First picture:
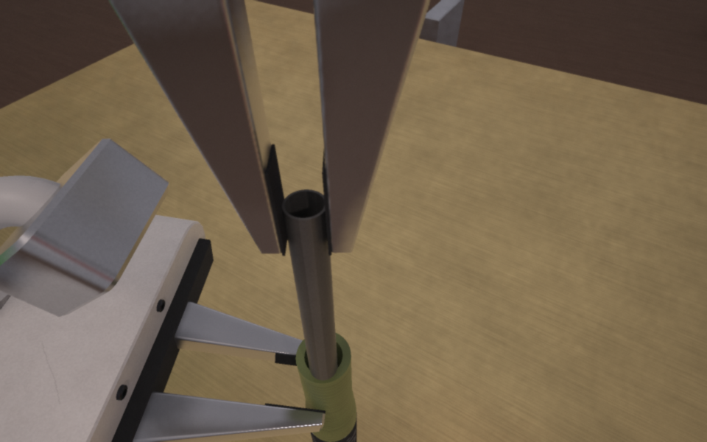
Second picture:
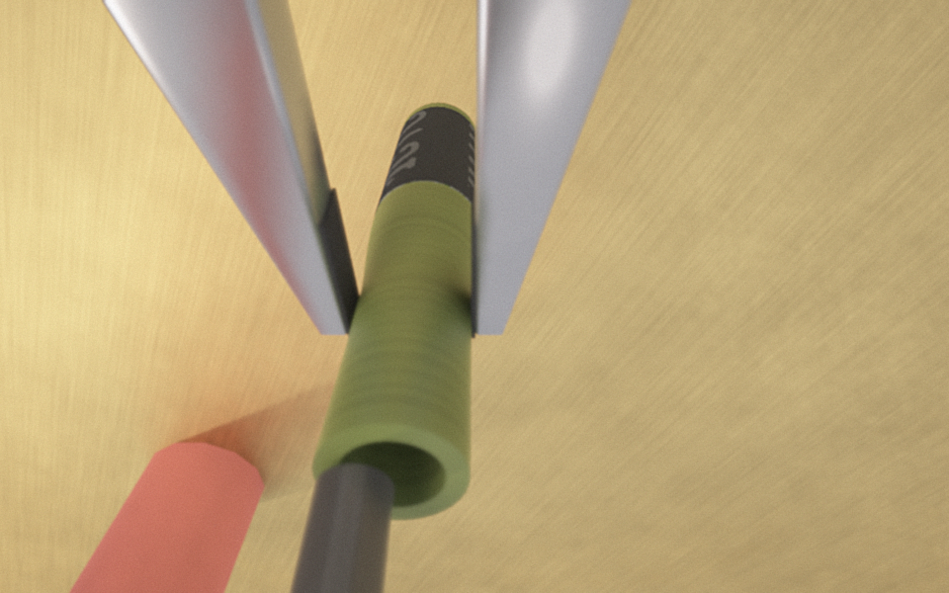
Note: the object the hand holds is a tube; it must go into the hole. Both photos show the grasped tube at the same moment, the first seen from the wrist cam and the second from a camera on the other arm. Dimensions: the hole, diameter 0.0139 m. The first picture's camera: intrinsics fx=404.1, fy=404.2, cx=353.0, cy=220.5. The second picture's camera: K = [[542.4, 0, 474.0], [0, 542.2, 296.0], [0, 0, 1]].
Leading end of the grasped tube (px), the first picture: (323, 366)
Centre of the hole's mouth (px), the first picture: (323, 355)
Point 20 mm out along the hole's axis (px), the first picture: (319, 328)
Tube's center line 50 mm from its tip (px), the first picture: (313, 279)
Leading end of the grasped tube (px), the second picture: (354, 488)
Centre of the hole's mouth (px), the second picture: (391, 476)
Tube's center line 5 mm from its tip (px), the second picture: (348, 525)
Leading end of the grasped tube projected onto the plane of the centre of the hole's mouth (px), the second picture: (356, 479)
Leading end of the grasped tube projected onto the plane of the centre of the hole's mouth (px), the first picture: (323, 368)
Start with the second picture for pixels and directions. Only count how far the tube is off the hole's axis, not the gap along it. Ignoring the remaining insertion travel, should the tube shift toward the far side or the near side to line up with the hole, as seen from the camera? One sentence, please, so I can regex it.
It should shift toward the near side.
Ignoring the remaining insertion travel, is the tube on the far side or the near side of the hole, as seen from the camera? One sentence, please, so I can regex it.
It is on the far side.
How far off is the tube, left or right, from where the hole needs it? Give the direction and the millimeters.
4.3 mm left
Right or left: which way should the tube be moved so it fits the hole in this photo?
right
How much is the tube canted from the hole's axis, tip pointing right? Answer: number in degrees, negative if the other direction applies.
-2
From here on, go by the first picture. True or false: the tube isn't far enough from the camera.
True
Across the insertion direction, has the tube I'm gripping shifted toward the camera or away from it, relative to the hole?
It has shifted toward the camera.
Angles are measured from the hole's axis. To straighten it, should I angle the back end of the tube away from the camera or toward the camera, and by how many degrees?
Toward the camera, 2 degrees
